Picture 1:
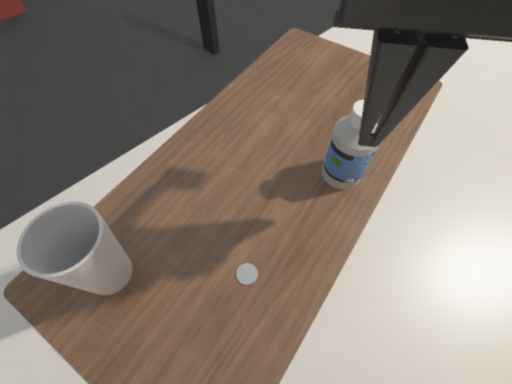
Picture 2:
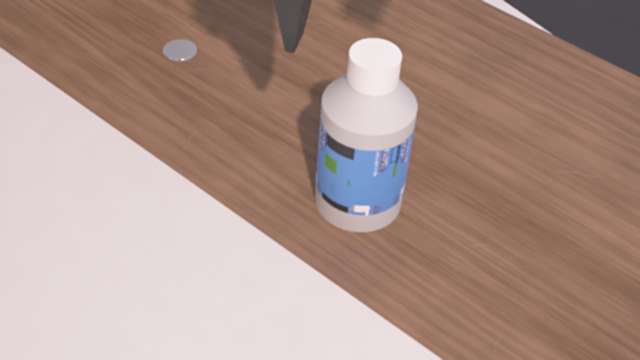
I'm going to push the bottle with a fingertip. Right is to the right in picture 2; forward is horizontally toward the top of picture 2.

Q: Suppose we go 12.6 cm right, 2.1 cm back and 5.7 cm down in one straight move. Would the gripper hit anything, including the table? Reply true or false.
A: true
